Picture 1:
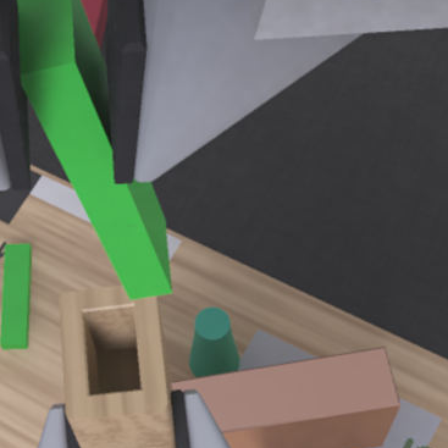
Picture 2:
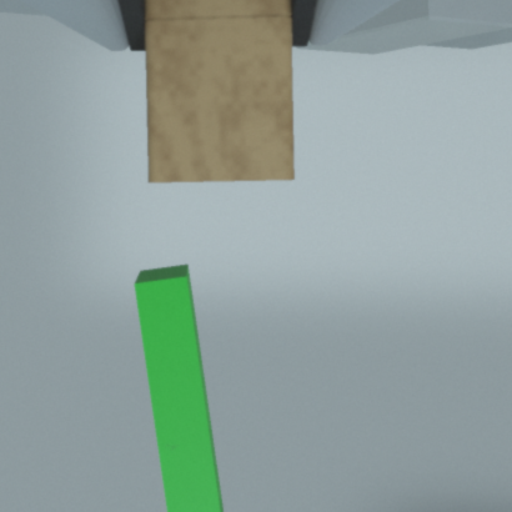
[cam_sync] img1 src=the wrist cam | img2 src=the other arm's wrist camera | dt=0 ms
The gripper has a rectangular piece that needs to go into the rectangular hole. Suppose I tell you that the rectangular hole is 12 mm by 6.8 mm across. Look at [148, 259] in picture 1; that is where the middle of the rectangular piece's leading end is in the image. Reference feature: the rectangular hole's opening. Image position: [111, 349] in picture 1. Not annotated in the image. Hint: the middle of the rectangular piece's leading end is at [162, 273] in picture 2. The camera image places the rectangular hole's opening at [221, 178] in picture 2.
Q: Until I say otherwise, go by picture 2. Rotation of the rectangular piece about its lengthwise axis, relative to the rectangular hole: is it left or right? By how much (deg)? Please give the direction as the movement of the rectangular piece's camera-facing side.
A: right, 0.8°
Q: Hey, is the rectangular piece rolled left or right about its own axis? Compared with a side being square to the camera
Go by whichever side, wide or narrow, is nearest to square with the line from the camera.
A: left
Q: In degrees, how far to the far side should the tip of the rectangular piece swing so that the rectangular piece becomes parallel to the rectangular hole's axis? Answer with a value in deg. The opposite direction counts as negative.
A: 0.9
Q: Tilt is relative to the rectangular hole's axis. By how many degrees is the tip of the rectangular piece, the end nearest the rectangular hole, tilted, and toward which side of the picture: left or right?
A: 7.0° to the left
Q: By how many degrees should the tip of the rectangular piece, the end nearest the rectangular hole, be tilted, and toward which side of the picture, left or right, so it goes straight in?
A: 7.0° to the right
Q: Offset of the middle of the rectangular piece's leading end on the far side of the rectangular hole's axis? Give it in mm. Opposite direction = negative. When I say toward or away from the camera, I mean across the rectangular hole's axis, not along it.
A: 7
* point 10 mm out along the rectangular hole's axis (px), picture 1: [101, 316]
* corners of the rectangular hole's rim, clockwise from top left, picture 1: [83, 311], [133, 305], [141, 388], [88, 394]
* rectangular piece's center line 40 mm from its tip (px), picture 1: [57, 54]
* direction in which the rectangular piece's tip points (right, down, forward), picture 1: [0.30, 0.43, 0.85]
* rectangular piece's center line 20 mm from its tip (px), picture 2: [189, 461]
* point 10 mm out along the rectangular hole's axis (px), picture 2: [223, 281]
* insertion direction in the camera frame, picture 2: [-0.02, -1.00, -0.02]
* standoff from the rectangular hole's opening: 10 mm
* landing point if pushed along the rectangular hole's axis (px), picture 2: [160, 178]
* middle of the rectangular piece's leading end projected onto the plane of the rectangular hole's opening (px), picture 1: [154, 295]
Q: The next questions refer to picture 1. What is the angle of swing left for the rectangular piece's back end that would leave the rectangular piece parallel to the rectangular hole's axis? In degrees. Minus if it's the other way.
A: -6.7
